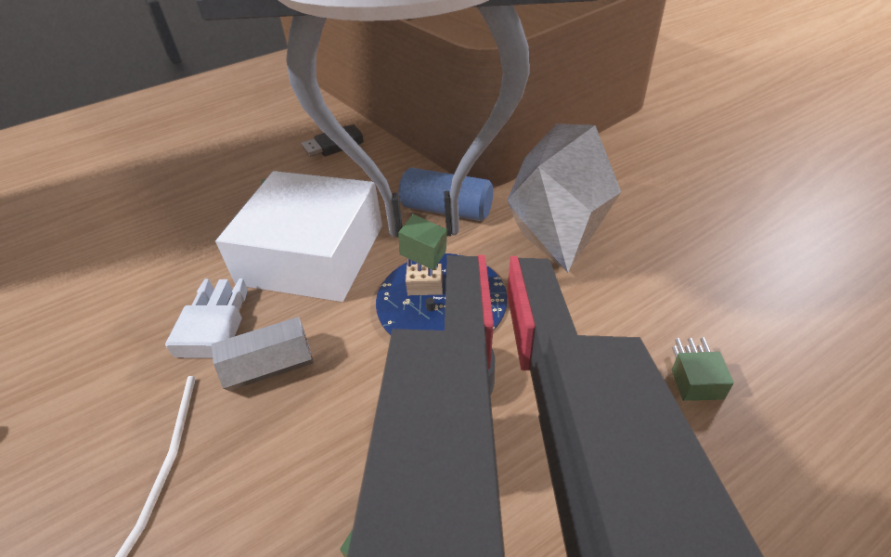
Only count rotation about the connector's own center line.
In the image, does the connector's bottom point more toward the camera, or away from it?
away
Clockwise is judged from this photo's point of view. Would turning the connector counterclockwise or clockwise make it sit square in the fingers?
counterclockwise
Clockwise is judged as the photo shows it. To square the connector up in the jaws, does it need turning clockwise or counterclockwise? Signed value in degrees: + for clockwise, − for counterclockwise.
-28
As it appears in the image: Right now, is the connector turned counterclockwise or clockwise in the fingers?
clockwise
